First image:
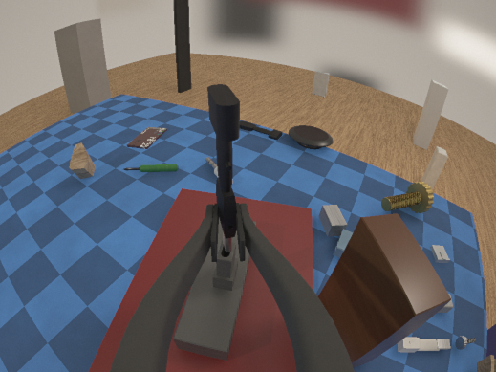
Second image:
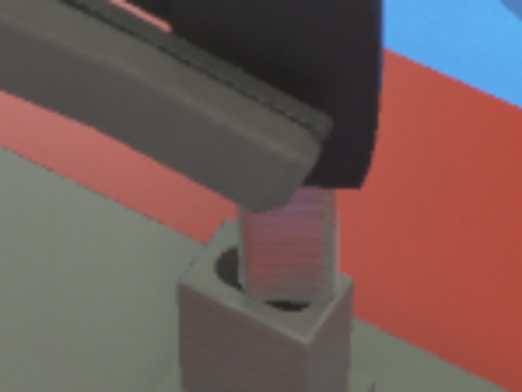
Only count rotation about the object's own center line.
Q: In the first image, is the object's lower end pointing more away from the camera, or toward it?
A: Away

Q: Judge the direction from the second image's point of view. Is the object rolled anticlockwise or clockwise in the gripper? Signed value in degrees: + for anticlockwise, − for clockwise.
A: +12
